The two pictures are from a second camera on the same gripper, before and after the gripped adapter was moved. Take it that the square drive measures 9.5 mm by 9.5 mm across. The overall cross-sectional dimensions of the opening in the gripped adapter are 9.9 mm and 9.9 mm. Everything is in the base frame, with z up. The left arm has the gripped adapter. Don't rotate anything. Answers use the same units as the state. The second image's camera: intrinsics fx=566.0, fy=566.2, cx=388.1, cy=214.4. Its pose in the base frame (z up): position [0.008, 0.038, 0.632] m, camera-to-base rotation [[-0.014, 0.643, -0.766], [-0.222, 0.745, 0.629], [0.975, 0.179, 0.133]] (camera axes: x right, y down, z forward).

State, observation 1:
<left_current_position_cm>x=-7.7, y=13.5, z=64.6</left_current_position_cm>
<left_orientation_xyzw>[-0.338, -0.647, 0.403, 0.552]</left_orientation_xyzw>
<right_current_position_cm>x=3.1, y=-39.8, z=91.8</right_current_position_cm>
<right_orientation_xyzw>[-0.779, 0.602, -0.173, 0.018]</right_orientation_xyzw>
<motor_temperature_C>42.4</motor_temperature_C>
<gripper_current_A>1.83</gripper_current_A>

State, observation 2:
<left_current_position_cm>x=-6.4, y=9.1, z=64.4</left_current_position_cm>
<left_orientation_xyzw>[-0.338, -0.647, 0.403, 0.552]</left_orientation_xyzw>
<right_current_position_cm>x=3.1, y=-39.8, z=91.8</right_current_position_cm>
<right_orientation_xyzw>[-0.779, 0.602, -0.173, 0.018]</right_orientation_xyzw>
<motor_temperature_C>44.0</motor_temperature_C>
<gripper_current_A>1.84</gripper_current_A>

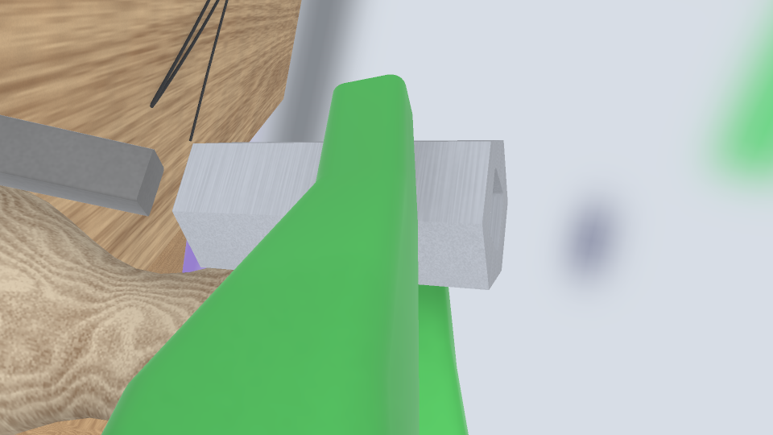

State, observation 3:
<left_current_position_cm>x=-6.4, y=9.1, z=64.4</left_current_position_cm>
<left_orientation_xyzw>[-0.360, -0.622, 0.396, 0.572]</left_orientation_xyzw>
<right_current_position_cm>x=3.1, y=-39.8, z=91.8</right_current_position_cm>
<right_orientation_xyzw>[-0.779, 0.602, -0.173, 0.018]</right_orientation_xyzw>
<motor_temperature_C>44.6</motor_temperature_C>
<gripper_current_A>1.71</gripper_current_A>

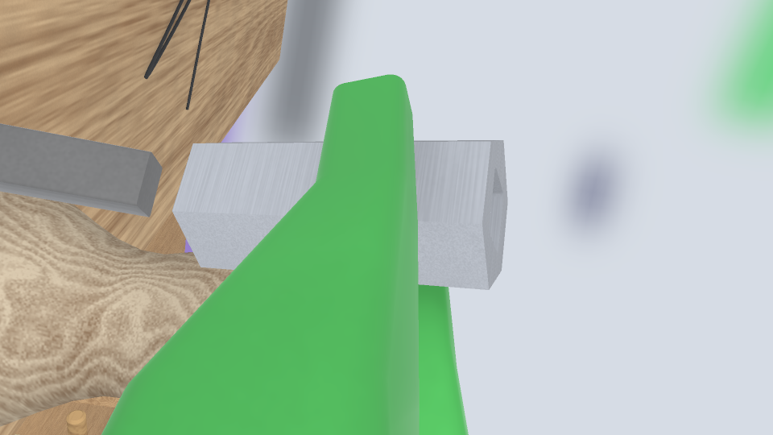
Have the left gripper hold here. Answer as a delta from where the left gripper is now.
x=0.0, y=0.0, z=0.0

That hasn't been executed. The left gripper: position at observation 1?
x=-7.7, y=13.5, z=64.6

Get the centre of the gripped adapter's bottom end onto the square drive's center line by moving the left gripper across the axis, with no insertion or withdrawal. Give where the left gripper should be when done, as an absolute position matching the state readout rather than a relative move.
x=-6.5, y=9.1, z=64.4
